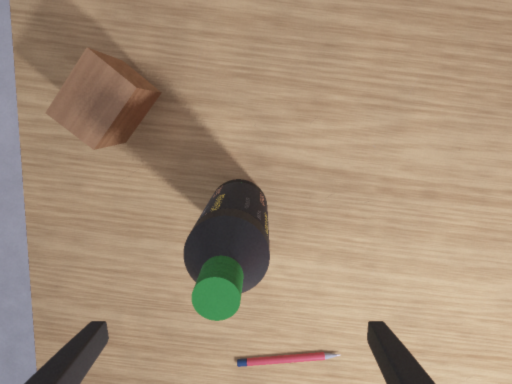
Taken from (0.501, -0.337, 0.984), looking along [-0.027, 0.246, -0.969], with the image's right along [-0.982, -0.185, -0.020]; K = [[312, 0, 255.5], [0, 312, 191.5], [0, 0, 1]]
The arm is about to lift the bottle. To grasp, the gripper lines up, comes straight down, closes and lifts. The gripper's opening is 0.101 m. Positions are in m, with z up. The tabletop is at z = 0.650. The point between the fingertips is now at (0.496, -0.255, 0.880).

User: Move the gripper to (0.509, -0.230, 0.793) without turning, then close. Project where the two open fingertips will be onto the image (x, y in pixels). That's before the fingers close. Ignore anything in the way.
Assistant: (147, 270) and (296, 270)

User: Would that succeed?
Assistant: Yes.
